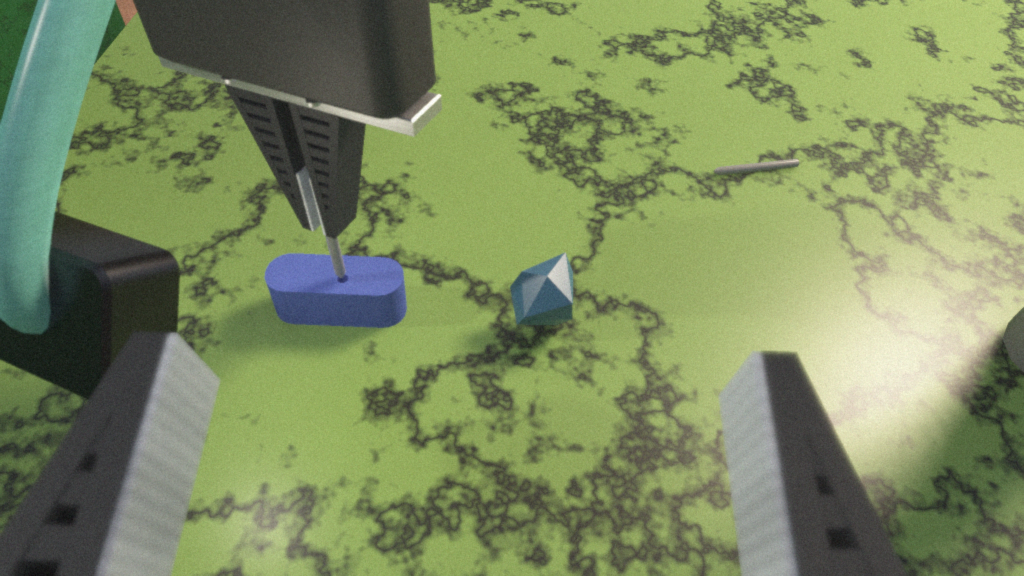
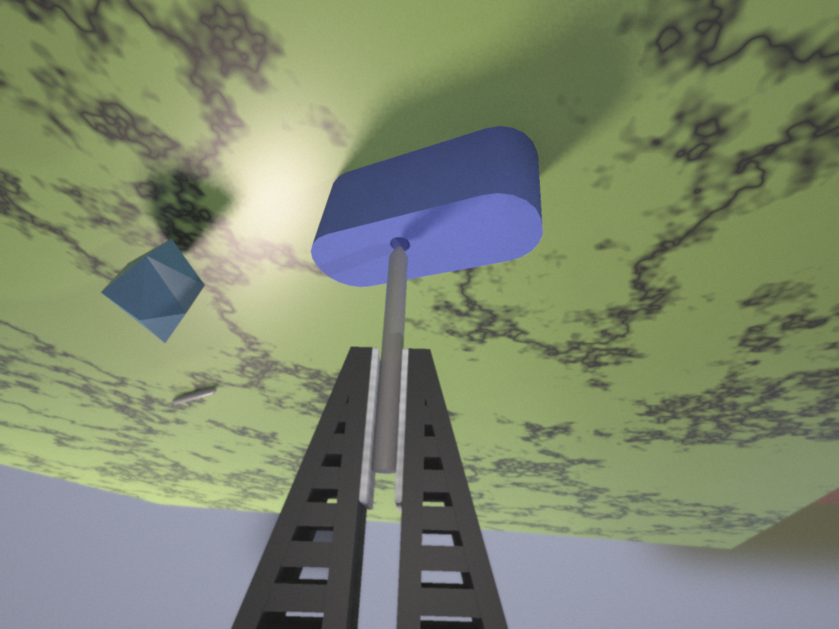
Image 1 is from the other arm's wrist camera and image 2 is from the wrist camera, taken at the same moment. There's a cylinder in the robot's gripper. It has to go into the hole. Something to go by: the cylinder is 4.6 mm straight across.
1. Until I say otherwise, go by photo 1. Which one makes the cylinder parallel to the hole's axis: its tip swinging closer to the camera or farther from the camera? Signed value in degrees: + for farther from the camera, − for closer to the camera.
6
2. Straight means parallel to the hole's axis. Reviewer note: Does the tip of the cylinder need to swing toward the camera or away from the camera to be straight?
The tip needs to swing 6° away from the camera.
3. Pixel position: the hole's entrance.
x=342, y=278
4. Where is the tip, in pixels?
x=341, y=276
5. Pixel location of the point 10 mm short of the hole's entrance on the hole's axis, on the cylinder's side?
x=339, y=263
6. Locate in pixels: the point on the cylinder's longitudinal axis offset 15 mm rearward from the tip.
x=334, y=250
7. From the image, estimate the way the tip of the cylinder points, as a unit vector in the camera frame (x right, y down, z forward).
[0.00, 0.70, 0.71]
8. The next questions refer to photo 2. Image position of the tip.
x=398, y=248
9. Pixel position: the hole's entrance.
x=400, y=244
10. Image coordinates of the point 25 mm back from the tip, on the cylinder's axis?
x=392, y=342
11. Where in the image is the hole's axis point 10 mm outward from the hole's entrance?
x=394, y=276
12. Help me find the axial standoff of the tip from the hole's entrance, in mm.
1.8
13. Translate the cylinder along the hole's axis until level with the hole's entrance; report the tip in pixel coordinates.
x=400, y=243
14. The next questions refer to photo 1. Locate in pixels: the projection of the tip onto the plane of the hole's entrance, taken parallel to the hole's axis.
x=341, y=279
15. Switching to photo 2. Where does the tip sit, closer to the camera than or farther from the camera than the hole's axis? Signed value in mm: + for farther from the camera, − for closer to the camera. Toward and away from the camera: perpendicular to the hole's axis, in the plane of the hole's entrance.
-0.5
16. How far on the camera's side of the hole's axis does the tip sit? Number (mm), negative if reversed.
0.5
